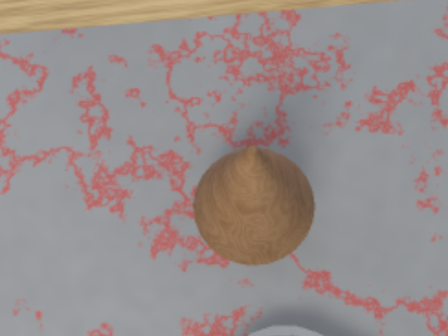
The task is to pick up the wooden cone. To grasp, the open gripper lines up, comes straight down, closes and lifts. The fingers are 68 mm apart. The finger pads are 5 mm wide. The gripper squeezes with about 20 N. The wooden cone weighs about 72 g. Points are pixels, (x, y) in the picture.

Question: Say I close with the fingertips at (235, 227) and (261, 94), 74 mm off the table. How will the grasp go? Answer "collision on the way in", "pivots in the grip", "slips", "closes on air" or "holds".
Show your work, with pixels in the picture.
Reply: Way in: clear.
The fingers overlap it by 21 mm from their tips.
Width at the pads: 17 mm
Once gripped, the pads press on it about 20° from head-on.
Weight: about 72 g
Center of mass: (253, 193), 2 mm horizontally from the middle of where it's gripped
The pads can hold that.
Answer: holds
